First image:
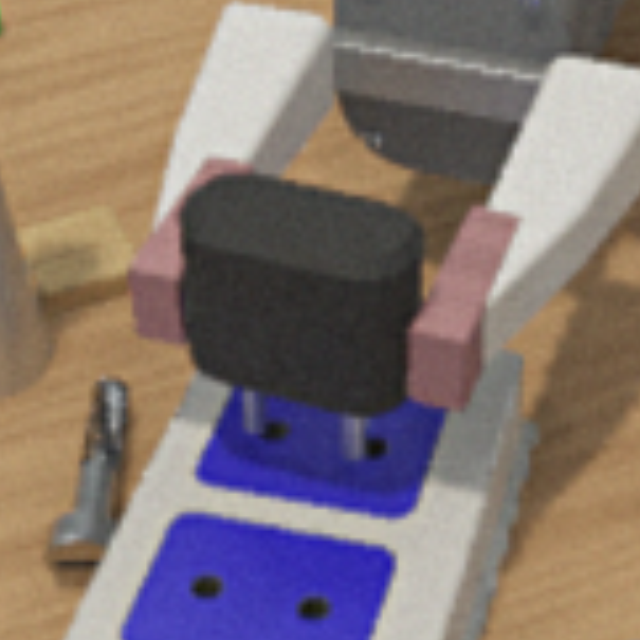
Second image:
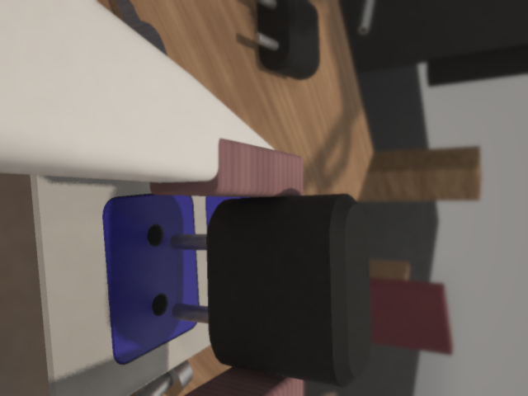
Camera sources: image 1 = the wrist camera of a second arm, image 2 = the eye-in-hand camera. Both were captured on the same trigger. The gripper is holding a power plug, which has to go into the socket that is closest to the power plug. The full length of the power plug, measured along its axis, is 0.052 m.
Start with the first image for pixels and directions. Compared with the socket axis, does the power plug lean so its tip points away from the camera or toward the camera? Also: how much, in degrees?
0°
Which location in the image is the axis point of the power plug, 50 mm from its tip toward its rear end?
(299, 222)
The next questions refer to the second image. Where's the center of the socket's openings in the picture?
(157, 270)
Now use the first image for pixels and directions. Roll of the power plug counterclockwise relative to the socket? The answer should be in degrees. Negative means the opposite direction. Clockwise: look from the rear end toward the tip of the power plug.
-5
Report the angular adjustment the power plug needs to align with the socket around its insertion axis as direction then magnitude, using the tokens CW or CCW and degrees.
CCW 5
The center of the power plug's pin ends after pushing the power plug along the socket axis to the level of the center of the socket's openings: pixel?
(305, 451)
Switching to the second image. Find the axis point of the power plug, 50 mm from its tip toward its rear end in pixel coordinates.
(351, 288)
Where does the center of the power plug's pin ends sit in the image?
(175, 276)
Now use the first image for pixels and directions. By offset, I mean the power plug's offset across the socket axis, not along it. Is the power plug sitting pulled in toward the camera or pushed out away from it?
Pulled in toward the camera, 2.8 mm.
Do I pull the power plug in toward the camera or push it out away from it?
Push it out away from the camera, 2.8 mm.
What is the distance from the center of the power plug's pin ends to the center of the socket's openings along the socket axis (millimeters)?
2.7 mm
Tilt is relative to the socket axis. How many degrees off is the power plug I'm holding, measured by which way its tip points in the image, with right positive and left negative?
-2°
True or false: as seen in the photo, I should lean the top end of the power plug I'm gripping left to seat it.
True
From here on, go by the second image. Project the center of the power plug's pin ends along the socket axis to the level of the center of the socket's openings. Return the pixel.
(167, 275)
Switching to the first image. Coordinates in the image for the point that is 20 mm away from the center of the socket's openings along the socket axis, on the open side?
(318, 358)
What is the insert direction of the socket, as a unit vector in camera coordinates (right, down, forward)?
[0.09, 0.74, 0.67]
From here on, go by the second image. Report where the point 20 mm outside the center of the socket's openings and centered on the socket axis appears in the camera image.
(218, 276)
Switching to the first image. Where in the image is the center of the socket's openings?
(323, 439)
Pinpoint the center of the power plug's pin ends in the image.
(304, 440)
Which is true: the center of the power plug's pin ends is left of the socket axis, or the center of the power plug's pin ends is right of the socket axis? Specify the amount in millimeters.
left, 3.4 mm
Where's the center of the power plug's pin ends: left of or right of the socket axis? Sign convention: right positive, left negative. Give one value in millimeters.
-3.4
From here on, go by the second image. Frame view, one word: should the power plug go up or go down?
up
